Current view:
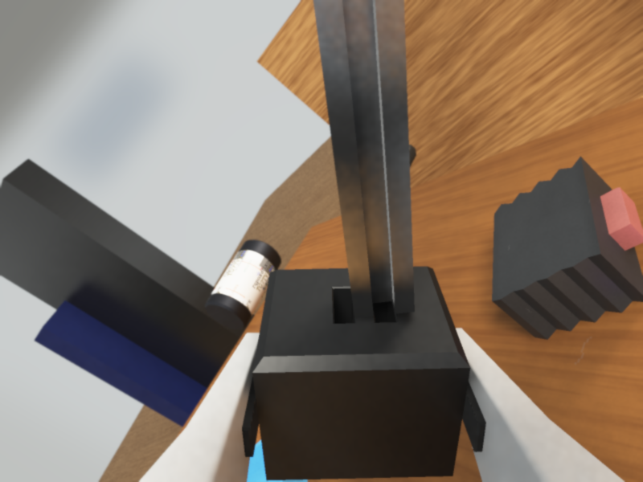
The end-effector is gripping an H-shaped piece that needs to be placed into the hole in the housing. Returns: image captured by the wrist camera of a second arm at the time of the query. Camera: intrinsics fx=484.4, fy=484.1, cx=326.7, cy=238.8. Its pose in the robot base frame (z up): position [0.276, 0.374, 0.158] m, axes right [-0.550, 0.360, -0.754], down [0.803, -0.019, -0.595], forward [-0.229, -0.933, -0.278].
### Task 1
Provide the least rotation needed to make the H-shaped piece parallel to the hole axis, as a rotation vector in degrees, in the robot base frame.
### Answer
[0, -7, 4]
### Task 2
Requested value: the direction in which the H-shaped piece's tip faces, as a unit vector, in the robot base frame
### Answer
[0.46, -0.49, -0.74]
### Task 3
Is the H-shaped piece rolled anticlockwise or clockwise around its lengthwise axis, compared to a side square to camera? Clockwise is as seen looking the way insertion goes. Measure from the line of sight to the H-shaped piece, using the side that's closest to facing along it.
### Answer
Anticlockwise
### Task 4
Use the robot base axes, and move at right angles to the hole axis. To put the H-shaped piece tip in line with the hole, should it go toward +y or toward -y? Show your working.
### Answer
Move to the right ≈ -3.8 mm, along [-0.50, 0.45, -0.74]
Move further from the camera ≈ -1.4 mm, along [-0.64, -0.77, -0.03]
y: -3.8 × 0.45 + -1.4 × -0.77 = -0.6 mm
=> -y
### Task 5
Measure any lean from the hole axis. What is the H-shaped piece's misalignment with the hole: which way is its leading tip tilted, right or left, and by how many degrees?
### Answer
Right, 5 degrees
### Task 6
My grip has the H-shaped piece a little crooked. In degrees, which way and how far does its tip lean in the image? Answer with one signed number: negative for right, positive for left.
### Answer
-5°
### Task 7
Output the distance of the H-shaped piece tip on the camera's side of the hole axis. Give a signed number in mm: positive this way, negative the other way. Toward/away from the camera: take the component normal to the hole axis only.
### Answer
-1.4
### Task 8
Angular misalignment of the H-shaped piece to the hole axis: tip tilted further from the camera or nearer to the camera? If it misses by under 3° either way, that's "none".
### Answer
Further
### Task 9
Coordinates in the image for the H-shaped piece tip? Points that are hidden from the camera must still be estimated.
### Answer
(381, 295)
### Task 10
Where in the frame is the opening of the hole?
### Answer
(363, 303)
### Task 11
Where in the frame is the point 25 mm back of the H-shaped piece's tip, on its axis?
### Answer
(372, 192)
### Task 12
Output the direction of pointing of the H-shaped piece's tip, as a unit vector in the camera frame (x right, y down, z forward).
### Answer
[0.13, 0.82, 0.56]
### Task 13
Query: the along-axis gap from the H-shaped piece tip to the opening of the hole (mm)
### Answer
1.4 mm
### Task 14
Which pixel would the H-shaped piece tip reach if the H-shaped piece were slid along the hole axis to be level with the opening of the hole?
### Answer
(381, 300)
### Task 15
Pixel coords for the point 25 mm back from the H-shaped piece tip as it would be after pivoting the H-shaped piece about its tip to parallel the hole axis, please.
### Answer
(385, 185)
